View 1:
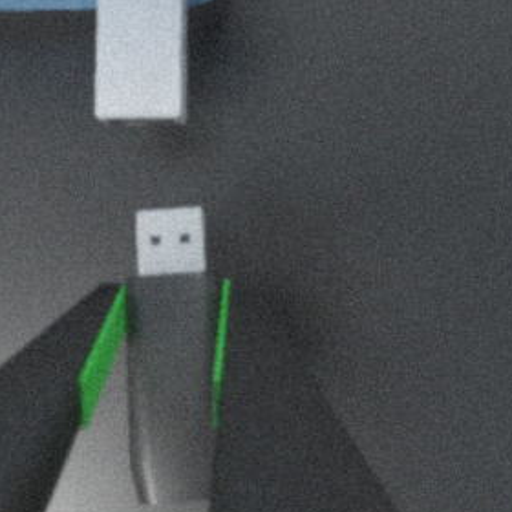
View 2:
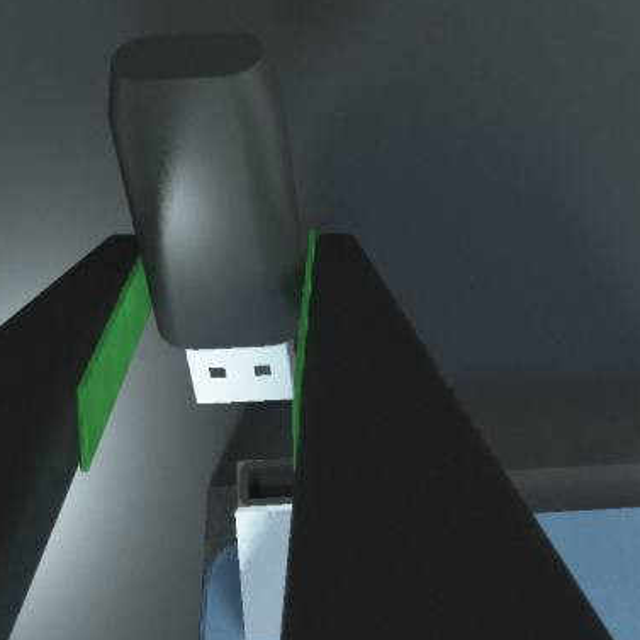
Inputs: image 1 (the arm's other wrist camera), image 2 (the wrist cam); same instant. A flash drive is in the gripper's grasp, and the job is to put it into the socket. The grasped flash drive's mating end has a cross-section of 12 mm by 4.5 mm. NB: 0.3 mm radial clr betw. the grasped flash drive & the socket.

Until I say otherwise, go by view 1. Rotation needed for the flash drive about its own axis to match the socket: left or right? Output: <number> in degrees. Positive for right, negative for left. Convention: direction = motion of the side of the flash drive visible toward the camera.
-3
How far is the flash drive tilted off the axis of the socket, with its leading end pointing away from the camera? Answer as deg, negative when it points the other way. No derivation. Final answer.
5
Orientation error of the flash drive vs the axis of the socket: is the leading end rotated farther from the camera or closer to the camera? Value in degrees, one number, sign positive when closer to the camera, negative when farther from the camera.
-5
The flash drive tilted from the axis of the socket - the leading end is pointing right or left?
Left
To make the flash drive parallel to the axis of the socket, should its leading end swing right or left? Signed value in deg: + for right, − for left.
3
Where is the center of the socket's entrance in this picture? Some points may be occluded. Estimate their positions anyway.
[141, 121]
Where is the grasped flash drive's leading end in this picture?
[170, 210]
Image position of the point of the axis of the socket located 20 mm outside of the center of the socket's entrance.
[140, 227]
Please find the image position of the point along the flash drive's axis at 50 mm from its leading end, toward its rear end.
[182, 497]
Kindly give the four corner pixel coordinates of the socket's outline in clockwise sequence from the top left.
[105, 119], [172, 118], [176, 123], [111, 124]
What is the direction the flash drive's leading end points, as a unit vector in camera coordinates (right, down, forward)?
[-0.07, -0.97, 0.22]
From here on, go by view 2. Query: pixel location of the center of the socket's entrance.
[296, 480]
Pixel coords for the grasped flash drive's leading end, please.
[247, 387]
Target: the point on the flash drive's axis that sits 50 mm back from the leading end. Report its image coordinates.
[187, 57]
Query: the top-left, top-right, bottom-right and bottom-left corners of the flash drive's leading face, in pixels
[199, 375], [297, 370], [295, 400], [196, 405]
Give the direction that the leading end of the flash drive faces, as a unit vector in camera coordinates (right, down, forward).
[0.05, 0.81, 0.59]
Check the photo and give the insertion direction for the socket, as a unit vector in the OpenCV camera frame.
[-0.01, 0.86, 0.52]
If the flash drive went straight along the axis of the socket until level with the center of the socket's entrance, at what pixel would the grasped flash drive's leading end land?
[253, 482]
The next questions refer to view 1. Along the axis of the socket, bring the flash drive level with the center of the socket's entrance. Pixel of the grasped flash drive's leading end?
[171, 121]
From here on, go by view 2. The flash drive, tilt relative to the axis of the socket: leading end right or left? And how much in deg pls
Right, 4 degrees
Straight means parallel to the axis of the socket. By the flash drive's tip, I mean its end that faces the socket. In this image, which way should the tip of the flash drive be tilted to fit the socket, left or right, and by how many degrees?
Left, 4 degrees
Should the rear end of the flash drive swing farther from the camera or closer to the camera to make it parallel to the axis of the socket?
Farther
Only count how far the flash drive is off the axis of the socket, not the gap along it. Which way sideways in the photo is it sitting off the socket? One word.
left
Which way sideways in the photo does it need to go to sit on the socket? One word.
right
